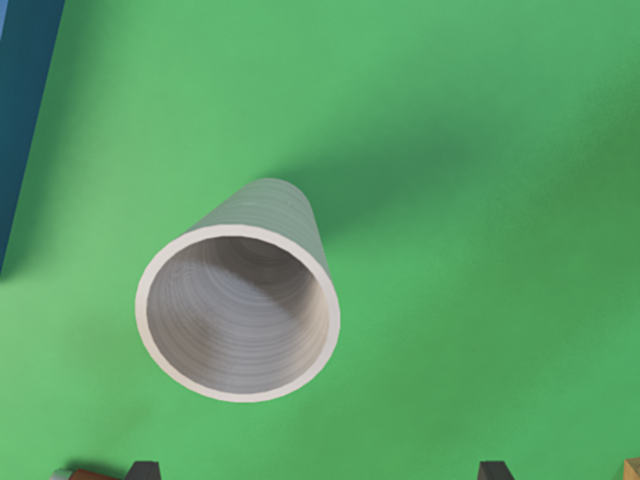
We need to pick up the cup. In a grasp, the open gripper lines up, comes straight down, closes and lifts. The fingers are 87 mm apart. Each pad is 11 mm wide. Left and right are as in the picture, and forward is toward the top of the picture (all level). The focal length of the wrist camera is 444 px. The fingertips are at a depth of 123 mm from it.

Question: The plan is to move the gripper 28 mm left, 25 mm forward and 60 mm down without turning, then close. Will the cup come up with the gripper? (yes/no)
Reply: yes
